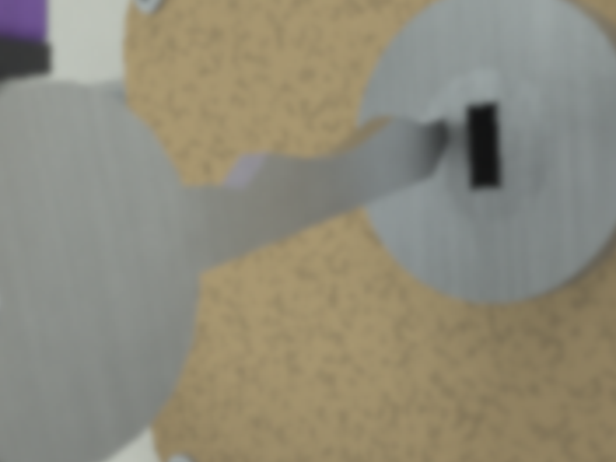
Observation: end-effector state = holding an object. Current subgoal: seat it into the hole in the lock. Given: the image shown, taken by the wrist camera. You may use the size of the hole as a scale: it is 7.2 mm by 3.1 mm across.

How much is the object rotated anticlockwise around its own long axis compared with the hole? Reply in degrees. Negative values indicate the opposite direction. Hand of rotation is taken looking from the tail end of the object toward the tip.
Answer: -1
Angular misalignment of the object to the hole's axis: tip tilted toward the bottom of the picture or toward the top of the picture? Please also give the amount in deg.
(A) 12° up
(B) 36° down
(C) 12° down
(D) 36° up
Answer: A
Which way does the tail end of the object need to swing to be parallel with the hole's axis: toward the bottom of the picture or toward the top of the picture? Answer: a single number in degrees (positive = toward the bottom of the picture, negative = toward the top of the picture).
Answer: -12
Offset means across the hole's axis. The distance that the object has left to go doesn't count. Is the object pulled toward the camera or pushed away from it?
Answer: pushed
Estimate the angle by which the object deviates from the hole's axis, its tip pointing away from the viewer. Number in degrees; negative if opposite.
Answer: 1
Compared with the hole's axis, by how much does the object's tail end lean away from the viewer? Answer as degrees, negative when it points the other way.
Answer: -1
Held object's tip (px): (433, 130)
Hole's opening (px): (484, 146)
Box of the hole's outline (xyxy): [465, 100, 503, 190]
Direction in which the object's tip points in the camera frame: [0.75, -0.30, 0.58]
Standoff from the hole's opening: 2.1 mm
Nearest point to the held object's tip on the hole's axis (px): (469, 146)
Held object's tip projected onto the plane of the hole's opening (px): (448, 129)
